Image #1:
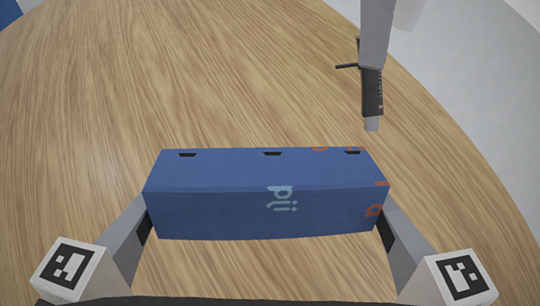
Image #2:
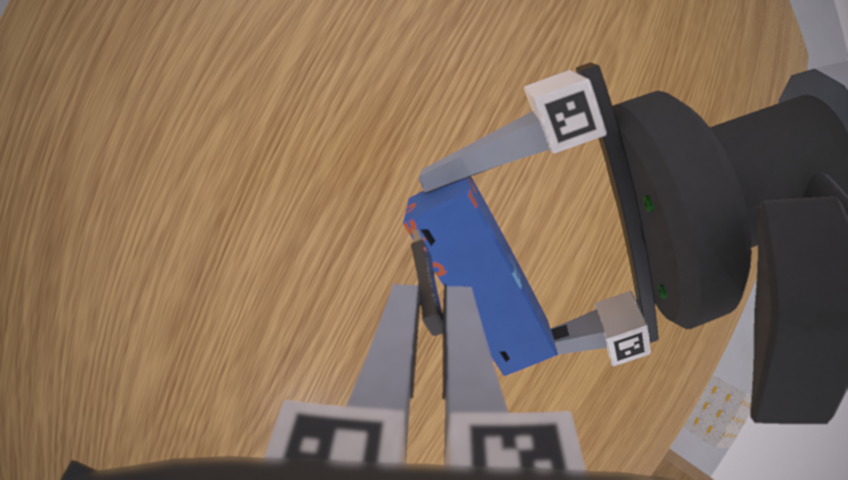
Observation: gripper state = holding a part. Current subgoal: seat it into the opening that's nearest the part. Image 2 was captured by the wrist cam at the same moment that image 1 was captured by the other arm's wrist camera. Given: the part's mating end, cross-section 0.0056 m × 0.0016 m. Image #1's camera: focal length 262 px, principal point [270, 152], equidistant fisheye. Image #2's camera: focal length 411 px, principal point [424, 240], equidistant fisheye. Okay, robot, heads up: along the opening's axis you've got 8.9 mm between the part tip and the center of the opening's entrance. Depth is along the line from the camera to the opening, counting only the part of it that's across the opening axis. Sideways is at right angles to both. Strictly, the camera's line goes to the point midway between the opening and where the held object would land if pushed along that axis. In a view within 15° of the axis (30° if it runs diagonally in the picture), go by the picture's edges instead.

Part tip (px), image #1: [372, 130]

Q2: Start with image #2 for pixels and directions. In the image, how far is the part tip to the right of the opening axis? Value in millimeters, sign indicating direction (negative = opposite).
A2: -3.0

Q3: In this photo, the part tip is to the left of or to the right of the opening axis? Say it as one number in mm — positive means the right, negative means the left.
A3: -3.0
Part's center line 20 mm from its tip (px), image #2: [428, 287]
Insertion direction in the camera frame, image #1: [-0.04, 0.84, 0.53]
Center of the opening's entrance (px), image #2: [428, 236]

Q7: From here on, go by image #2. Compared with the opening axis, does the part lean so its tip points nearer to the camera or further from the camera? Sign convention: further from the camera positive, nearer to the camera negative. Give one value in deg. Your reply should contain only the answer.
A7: -10
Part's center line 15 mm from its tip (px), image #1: [371, 89]
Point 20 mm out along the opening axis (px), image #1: [364, 98]

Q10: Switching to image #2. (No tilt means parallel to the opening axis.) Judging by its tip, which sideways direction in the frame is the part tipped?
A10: Left

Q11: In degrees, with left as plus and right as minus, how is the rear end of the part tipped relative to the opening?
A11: -11°
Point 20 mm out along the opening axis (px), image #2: [425, 272]
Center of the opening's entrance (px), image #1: [352, 152]
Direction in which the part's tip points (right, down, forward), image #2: [-0.12, -0.62, 0.77]

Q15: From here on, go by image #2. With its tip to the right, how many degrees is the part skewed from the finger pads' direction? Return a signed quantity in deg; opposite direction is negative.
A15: -10

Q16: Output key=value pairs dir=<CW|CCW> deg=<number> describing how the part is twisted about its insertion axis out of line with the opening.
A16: dir=CW deg=8

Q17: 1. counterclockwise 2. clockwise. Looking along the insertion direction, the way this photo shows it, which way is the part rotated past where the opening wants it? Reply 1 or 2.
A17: 2
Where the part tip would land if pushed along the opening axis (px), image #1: [366, 152]
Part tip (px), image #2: [418, 235]
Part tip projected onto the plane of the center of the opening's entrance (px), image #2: [420, 221]

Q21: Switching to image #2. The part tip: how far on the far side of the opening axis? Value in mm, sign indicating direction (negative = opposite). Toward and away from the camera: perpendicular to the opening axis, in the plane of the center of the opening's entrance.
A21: -4.5

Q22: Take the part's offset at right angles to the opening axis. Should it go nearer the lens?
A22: No

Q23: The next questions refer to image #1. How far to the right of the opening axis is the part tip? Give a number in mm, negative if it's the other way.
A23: 4.8

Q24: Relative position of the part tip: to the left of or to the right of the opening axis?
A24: Right

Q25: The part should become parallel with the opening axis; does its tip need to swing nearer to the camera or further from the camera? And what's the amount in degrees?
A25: Nearer, 10°

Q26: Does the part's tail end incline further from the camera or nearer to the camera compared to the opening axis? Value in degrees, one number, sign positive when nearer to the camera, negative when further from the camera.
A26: 10

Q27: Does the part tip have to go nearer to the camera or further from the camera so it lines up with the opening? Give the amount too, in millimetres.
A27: Nearer, 2.4 mm

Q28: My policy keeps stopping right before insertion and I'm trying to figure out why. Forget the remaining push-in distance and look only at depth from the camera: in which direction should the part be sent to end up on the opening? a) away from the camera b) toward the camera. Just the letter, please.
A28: b
